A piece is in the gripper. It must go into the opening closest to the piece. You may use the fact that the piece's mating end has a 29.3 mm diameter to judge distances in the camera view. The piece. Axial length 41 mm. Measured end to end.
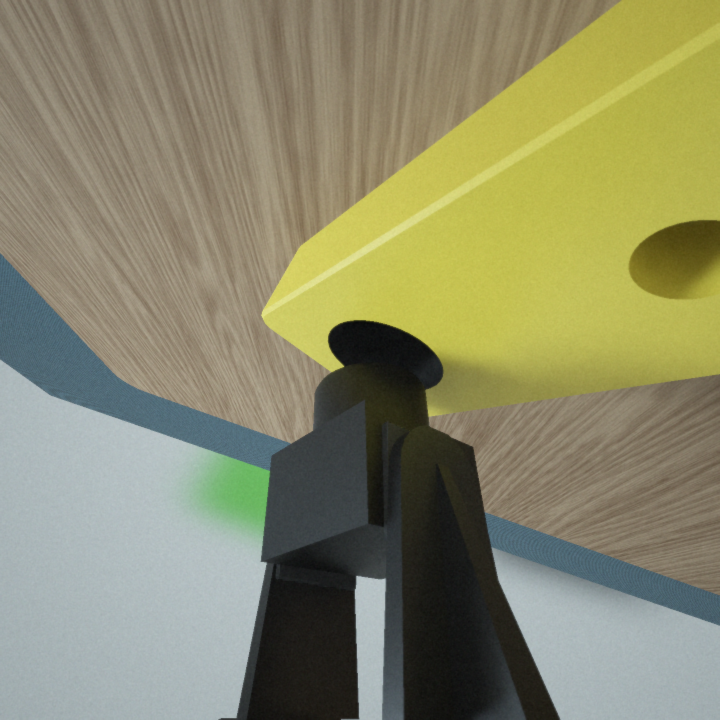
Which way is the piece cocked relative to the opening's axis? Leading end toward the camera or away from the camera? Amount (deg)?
9 deg away
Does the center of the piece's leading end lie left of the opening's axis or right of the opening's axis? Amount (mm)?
0.3 mm left
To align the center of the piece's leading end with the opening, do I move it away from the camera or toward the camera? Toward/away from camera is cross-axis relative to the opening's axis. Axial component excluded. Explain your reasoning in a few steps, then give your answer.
Leading end at (369, 392), opening at (384, 358)
Gap along the axis ≈ 6.3 mm
Pushed straight in, it lands at (377, 373)
Its miss has a component of 15.7 px away from the camera
Scale that way ≈ 1.8 px/mm
Offset = 15.7 / 1.8 = 8.7 mm
So: Toward
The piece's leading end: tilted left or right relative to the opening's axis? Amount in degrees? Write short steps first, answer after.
Leading end at (369, 392)
30 mm back along its center line: (373, 504)
If it were straight, that would be at (328, 500)
The difference has a component of 43.6 px right
At about 4.33 px/mm, that's 43.6 / 4.33 = 10.1 mm
Its rear end leans asin(10.1 / 30) = 20° that way, so its leading end points left
So: 20 deg left
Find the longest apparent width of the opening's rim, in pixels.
122
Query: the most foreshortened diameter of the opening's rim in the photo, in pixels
60
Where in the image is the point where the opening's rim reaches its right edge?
(440, 380)
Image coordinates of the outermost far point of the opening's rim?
(374, 383)
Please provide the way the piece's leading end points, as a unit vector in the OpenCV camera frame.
[-0.03, -0.81, 0.59]
